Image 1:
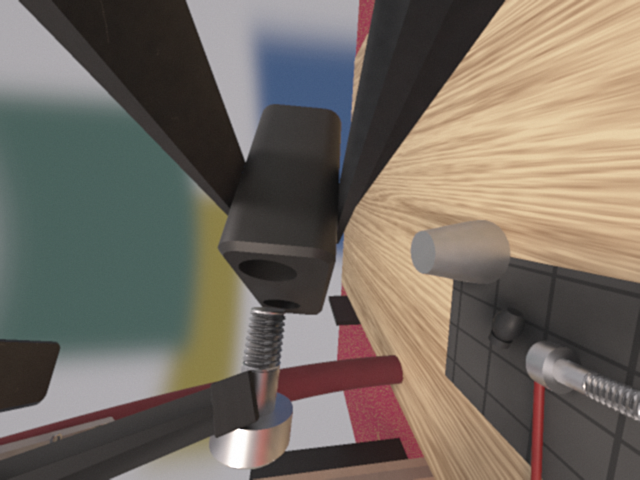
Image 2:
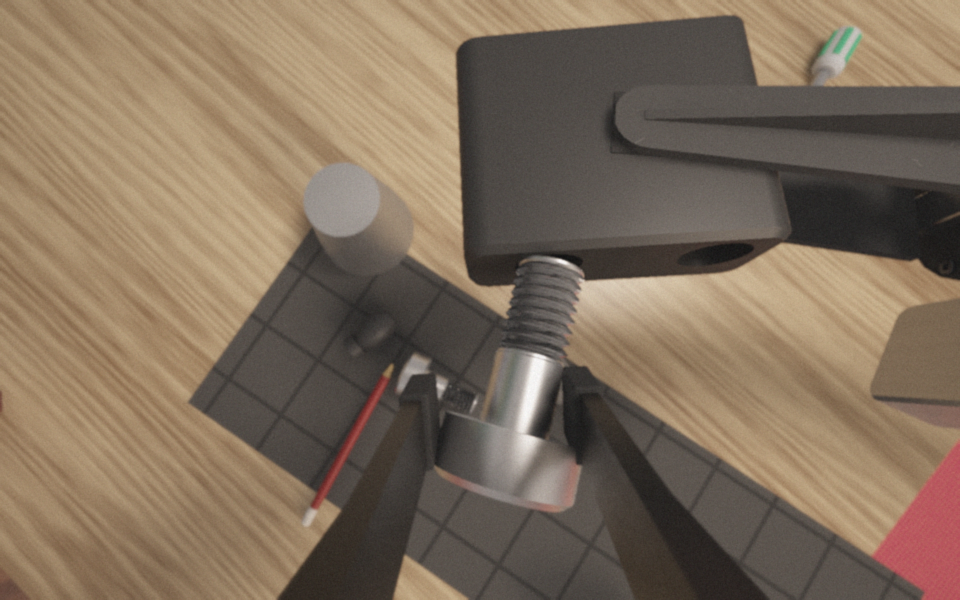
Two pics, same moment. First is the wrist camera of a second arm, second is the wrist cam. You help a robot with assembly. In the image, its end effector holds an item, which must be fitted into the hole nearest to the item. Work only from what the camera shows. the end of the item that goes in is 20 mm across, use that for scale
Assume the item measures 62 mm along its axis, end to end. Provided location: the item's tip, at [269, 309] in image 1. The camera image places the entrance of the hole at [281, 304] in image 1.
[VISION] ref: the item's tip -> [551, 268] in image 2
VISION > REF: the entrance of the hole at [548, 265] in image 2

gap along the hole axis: 0.31 cm
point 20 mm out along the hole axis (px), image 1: [275, 344]
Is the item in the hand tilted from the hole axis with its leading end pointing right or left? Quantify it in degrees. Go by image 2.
right, 17 deg
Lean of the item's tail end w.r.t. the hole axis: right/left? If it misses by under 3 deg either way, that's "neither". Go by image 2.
left
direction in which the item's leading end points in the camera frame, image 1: [0.10, -0.97, 0.20]
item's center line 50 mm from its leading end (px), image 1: [254, 412]
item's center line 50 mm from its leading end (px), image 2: [510, 440]
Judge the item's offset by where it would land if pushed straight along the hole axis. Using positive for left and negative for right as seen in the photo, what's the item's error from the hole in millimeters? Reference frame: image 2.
-0.8 mm
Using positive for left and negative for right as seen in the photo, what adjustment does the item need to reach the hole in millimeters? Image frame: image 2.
+0.8 mm
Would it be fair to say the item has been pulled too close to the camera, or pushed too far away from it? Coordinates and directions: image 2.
pulled
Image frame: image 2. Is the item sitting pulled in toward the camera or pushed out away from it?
Pulled in toward the camera, 6.5 mm.
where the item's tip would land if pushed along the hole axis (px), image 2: [550, 258]
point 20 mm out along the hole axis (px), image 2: [554, 329]
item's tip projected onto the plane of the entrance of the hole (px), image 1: [270, 303]
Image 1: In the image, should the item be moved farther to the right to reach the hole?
Yes
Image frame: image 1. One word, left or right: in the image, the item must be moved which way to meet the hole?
right
